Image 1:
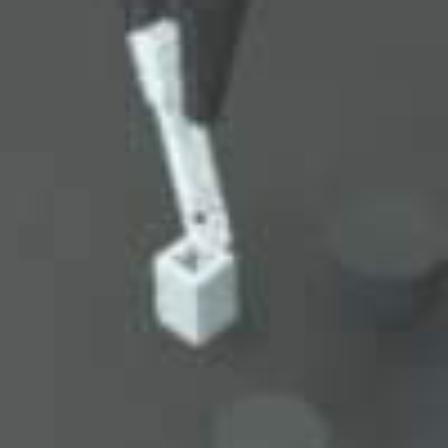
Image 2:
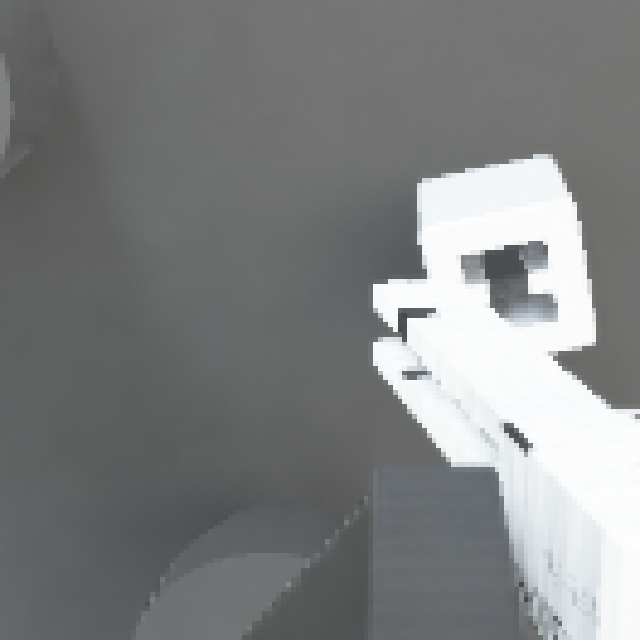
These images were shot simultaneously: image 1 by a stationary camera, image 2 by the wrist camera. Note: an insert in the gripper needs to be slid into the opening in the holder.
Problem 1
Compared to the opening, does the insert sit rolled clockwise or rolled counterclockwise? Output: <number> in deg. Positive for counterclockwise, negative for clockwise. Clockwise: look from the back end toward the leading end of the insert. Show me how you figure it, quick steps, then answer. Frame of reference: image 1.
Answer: Across its leading end, its midline runs from [198, 250] to [223, 237]
Matched to the opening, that would run from [200, 251] to [221, 236]
So it's rolled about 12° clockwise
Answer: -12
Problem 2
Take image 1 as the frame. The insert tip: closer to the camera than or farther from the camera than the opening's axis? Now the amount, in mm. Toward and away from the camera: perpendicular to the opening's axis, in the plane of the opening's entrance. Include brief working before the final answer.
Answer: Image 1: leading end at [211, 244], opening at [194, 257]
Image 2: leading end at [414, 321], opening at [509, 288]
Let g be the gap along the axis, d the offset away from image 1's camera, and s the offset to the right in image 1
s ≈ 4.5 mm
In image 1 it looks 3.2 mm out along the axis: 0.73 g + 0.68 d = 3.2
In image 2 it looks -9.0 mm across the axis (right is positive): 0.69 d - 0.73 s = -9.0
Solving: g = 12.1 mm, d = -8.3 mm
Answer: Closer, 8.3 mm
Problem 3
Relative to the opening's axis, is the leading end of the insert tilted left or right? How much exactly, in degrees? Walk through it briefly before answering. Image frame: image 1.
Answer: Leading end at [211, 244]
50 mm back along its center line: [169, 73]
If it were straight, that would be at [203, 89]
The difference has a component of 33.5 px left
At about 4.16 px/mm, that's 33.5 / 4.16 = 8.1 mm
Its back end leans asin(8.1 / 50) = 9° that way, so its leading end points right
Answer: Right, 9°
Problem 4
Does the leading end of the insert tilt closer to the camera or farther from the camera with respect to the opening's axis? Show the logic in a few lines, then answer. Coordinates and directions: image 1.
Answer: Leading end at [211, 244]
50 mm back along its center line: [169, 73]
If it were straight, that would be at [203, 89]
The difference has a component of 22.3 px farther from the camera
At about 2.56 px/mm, that's 22.3 / 2.56 = 8.7 mm
Its back end leans asin(8.7 / 50) = 10° that way, so its leading end points closer to the camera
Answer: Closer
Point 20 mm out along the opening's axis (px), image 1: [191, 200]
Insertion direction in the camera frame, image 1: [0.02, 0.80, 0.60]
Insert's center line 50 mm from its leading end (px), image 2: [618, 533]
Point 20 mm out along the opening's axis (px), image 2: [525, 354]
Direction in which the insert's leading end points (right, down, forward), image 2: [-0.21, -0.34, 0.91]
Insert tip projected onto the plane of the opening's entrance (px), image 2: [413, 283]
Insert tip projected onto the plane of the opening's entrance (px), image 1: [213, 279]
